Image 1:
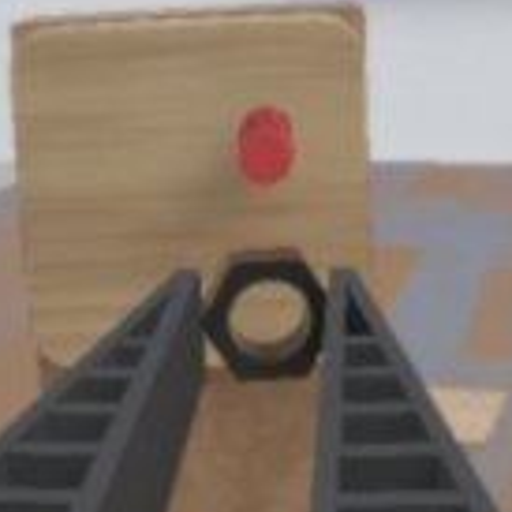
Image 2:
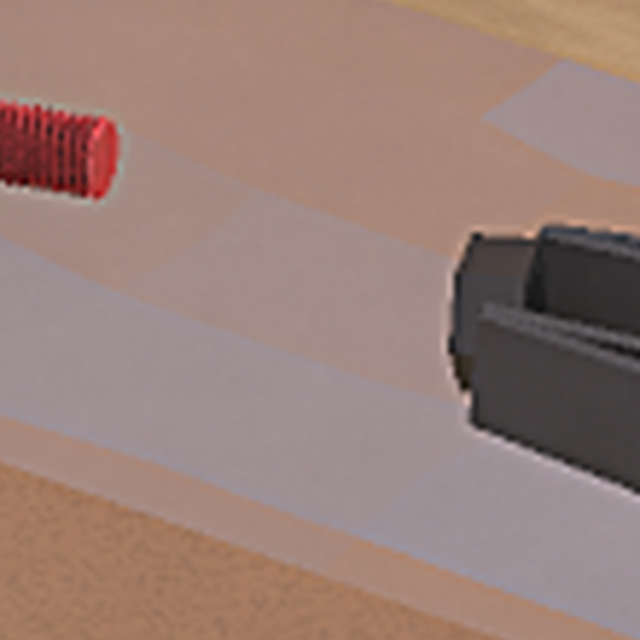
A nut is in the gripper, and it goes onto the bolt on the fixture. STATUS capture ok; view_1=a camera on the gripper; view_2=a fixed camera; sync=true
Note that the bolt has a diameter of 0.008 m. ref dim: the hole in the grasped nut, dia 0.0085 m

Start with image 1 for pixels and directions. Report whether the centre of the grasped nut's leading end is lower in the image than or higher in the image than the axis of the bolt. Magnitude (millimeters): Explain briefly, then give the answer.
Leading end at (265, 305), bolt at (265, 157)
Gap along the axis ≈ 36.0 mm
Pushed straight on, it lands at (266, 226)
Its miss has a component of 69.2 px toward the bottom of the picture
Scale that way ≈ 7.14 px/mm
Offset = 69.2 / 7.14 = 9.7 mm
=> 9.7 mm lower

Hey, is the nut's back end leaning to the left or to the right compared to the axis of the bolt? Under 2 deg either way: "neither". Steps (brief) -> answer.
Leading end at (265, 305)
10 mm back along its center line: (272, 329)
If it were straight, that would be at (264, 335)
The difference has a component of 8.2 px to the right
At about 9.95 px/mm, that's 8.2 / 9.95 = 0.8 mm
Its back end leans asin(0.8 / 10) = 5° that way, so its leading end points to the left
=> Right
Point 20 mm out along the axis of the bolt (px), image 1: (264, 187)
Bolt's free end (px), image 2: (105, 159)
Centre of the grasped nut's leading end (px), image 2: (463, 312)
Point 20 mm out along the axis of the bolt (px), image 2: (304, 193)
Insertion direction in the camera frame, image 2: [-0.95, -0.20, 0.23]
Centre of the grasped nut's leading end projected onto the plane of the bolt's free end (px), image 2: (107, 250)

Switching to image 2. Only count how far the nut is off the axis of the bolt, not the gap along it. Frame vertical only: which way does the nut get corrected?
Toward the top

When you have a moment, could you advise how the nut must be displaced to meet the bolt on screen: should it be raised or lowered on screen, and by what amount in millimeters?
Raised, 8.4 mm
